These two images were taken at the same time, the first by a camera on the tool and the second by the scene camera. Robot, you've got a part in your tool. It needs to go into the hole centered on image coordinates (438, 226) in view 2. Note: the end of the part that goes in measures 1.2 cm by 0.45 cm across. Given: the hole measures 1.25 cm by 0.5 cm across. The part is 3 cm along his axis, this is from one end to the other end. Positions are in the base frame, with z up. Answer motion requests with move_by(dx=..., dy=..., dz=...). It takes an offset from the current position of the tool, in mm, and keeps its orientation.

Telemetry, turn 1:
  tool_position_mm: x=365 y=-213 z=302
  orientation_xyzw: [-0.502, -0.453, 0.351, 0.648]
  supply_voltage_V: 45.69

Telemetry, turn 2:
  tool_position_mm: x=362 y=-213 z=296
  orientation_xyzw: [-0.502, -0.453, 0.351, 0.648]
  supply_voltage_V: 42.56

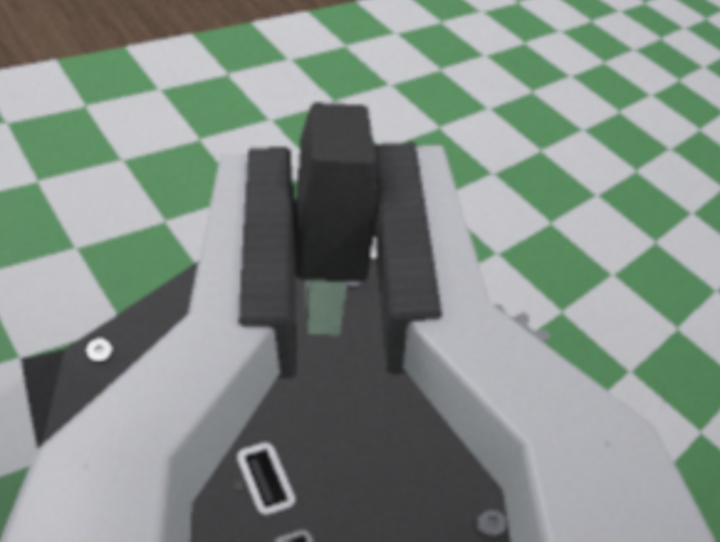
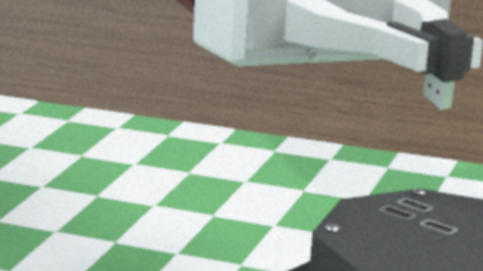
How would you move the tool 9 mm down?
move_by(dx=0, dy=0, dz=-9)
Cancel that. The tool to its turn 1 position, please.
move_by(dx=3, dy=0, dz=6)
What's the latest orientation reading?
[-0.502, -0.453, 0.351, 0.648]
